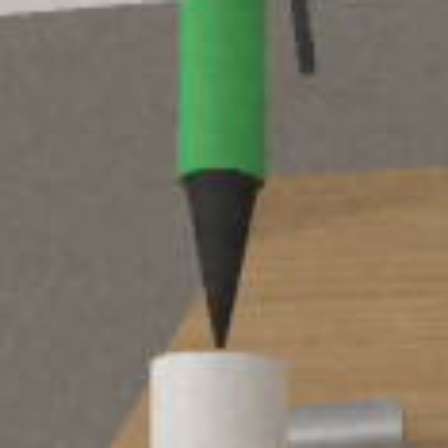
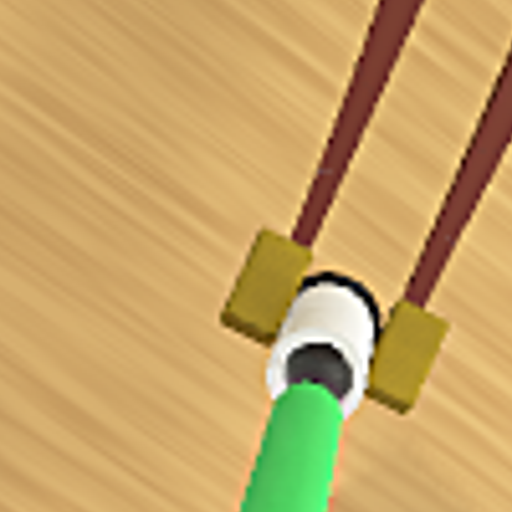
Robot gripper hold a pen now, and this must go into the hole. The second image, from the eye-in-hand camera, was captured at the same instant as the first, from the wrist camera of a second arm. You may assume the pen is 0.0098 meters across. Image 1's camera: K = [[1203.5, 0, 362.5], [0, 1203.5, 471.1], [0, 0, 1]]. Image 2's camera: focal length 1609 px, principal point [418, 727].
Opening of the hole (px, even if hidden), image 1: [219, 364]
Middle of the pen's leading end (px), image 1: [220, 348]
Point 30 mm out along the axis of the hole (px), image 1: [222, 104]
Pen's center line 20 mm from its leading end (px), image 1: [222, 174]
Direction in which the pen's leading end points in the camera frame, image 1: [0.00, 1.00, -0.10]
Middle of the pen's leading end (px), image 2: [315, 380]
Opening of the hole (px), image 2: [316, 377]
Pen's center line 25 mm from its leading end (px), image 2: [303, 430]
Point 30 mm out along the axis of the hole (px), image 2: [301, 437]
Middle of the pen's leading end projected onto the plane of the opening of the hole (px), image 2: [316, 377]
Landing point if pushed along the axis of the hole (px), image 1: [219, 364]
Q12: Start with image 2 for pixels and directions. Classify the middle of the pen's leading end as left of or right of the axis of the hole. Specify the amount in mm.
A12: 0 mm
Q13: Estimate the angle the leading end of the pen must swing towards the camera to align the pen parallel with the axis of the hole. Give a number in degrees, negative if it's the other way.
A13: 0.0
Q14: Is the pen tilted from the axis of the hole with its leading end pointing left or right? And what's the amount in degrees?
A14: 0.0°
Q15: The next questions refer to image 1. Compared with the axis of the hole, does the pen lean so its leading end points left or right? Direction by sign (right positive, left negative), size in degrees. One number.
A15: 0.0
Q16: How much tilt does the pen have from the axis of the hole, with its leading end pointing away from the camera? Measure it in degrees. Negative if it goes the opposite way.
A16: 0.0
